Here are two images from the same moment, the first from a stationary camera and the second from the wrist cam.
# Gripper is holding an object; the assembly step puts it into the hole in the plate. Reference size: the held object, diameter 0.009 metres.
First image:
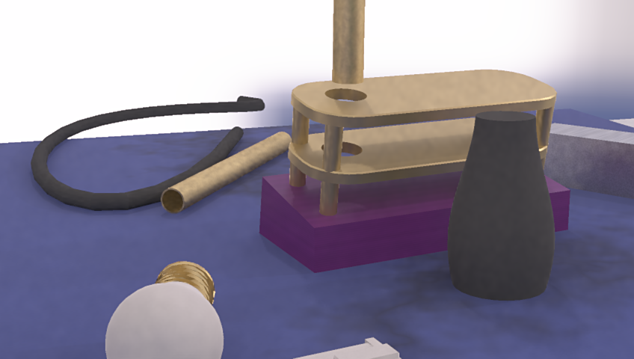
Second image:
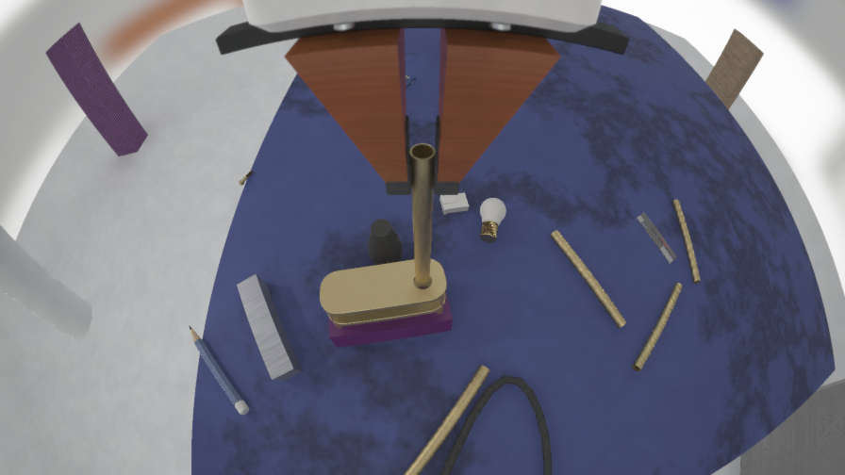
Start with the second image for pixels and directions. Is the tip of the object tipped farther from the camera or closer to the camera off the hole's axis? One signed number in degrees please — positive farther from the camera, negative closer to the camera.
6
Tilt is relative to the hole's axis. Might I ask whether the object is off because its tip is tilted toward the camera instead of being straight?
No
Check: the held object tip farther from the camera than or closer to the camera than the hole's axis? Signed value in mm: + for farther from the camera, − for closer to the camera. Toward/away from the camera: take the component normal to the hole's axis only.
0.5
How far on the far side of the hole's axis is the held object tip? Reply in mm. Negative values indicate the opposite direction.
0.5
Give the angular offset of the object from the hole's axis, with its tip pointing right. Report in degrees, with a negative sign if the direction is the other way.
-1
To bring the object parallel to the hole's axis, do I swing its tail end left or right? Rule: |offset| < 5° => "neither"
neither
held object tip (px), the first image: [347, 81]
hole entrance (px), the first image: [345, 94]
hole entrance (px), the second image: [422, 281]
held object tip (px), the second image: [422, 277]
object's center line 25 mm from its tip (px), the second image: [422, 258]
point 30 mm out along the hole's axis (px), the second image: [421, 253]
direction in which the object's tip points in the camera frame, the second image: [0.00, 0.54, 0.84]
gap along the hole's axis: 4.1 mm
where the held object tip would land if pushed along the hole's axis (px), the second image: [422, 280]
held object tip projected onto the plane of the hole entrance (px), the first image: [346, 95]
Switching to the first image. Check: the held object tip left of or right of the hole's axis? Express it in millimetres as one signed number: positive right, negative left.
0.2
